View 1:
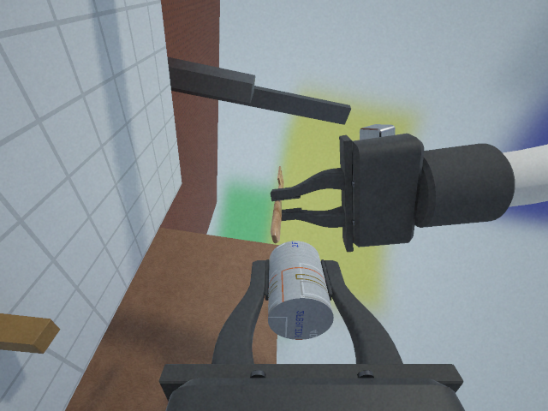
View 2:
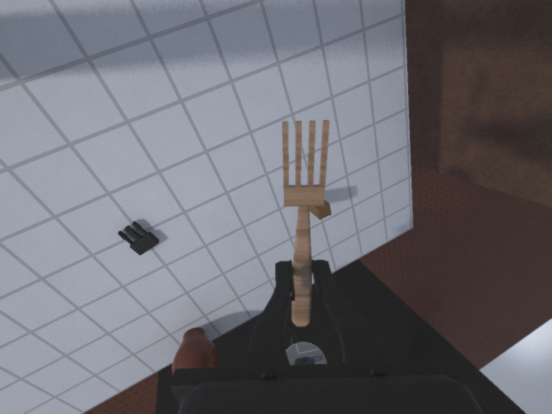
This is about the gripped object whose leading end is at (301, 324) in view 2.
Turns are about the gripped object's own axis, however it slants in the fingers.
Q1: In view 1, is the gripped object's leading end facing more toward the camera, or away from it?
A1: Toward
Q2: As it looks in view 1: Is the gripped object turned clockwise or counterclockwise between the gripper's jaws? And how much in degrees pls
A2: Counterclockwise, 3°
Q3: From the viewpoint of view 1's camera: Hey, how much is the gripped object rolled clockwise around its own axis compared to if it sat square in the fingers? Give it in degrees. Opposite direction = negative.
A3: -3
